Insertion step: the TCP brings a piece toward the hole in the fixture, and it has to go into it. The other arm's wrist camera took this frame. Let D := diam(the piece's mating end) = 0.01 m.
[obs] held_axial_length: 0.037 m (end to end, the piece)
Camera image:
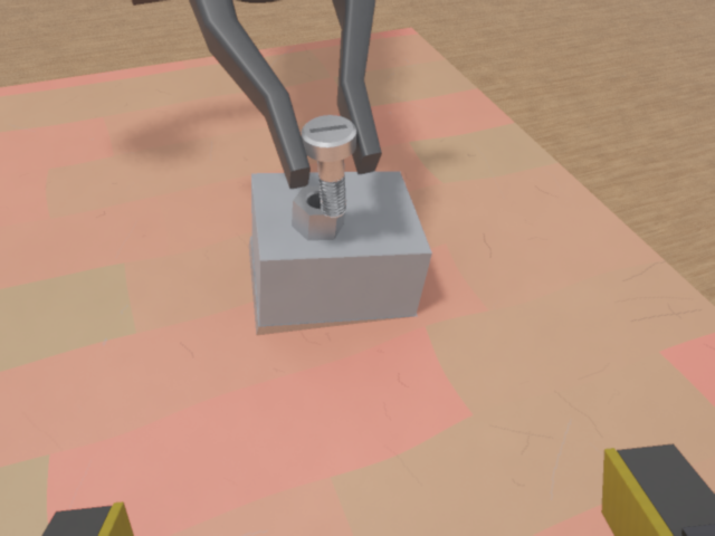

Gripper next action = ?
Tilt the piece's rear end 8° right and 2° away from the camera, pivoting on its leading end. Shift the piece 0.6 cm left and 0.9 cm away from the camera. Then guide it straight in.
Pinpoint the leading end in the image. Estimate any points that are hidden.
[334, 209]
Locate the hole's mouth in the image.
[320, 199]
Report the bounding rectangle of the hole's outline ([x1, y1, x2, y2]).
[307, 192, 333, 208]
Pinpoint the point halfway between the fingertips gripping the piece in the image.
[335, 171]
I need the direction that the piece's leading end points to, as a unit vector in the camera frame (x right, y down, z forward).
[0.02, 0.69, 0.72]
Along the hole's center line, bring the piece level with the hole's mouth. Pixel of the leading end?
[333, 216]
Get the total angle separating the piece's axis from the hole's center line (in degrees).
8°
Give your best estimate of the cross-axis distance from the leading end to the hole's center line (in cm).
1.1 cm
